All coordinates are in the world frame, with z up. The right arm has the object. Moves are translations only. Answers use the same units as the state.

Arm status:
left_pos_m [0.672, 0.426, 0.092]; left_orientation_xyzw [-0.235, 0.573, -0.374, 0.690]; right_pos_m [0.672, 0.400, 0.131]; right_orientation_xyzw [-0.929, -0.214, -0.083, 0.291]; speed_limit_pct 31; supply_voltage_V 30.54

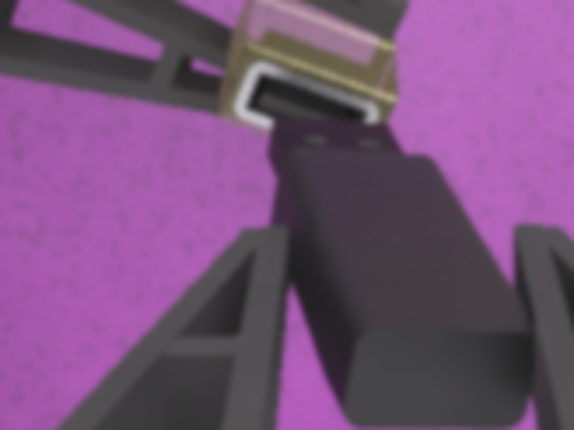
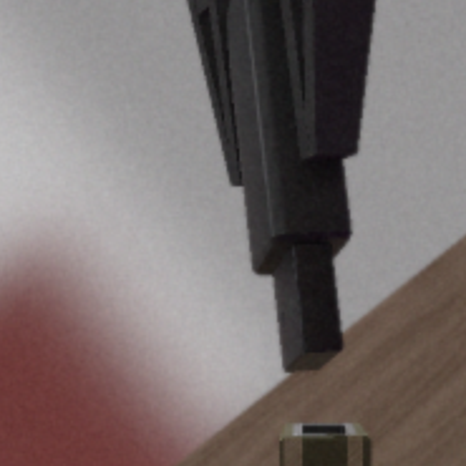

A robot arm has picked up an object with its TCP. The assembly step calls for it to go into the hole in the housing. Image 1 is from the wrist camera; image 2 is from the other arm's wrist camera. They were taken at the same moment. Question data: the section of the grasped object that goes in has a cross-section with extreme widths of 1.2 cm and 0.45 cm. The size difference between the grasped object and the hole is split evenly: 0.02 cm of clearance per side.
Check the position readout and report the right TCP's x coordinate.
0.672 m
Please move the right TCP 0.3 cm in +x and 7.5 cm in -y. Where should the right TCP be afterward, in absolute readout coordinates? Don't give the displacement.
[0.675, 0.325, 0.131]
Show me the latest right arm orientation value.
[-0.929, -0.214, -0.083, 0.291]
